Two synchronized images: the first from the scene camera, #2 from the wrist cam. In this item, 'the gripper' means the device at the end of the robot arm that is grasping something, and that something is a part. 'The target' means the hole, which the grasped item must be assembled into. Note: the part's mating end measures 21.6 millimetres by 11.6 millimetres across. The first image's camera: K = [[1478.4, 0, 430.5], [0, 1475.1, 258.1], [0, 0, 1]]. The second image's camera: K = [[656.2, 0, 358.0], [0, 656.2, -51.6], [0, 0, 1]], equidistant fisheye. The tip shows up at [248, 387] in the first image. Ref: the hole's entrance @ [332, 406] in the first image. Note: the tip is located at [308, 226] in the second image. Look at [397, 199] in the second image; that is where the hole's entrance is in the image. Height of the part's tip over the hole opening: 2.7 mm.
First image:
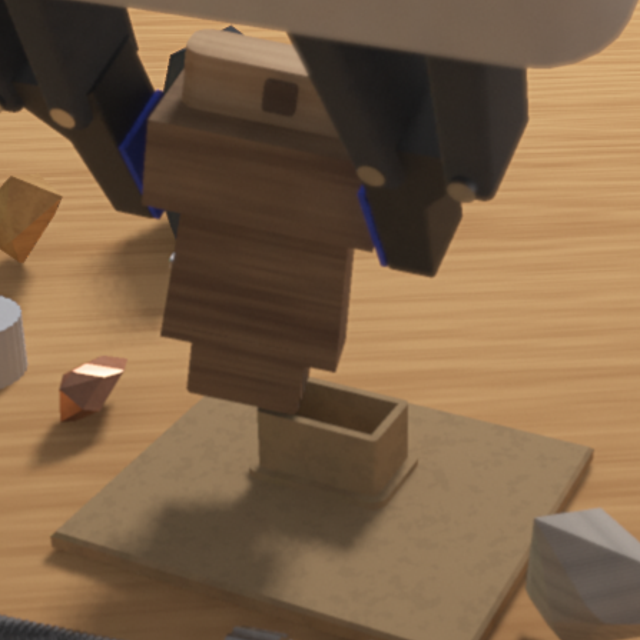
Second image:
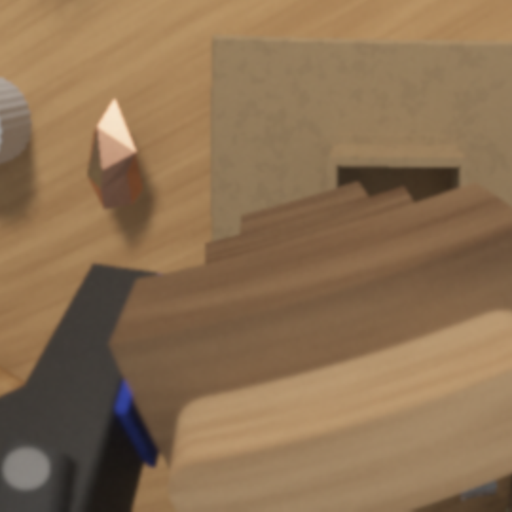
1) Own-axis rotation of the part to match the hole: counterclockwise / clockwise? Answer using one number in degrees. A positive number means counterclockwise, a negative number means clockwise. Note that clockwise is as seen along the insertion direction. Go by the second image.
-17
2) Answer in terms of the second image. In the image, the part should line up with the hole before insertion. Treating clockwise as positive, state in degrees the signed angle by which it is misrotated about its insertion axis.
-17°
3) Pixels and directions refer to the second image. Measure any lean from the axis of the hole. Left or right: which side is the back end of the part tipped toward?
Right
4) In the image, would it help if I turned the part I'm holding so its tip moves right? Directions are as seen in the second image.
Yes
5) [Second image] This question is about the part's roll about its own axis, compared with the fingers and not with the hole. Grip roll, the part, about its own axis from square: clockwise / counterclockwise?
counterclockwise
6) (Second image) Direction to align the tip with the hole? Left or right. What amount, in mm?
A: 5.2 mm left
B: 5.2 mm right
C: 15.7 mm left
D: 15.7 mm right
D
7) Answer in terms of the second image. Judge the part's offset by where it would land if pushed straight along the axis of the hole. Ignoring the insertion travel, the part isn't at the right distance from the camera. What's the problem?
It's too far from the camera.
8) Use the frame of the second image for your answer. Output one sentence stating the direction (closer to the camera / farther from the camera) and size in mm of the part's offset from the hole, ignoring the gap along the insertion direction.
The part is 5.4 mm farther from the camera.
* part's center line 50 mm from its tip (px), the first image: [277, 160]
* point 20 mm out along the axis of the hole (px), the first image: [331, 315]
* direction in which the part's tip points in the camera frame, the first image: [-0.17, 0.85, 0.50]
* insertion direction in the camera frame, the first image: [-0.02, 0.90, 0.44]
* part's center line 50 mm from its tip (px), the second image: [348, 361]
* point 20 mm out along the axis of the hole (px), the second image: [404, 232]
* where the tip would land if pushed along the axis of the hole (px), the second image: [309, 222]
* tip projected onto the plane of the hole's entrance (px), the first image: [248, 399]
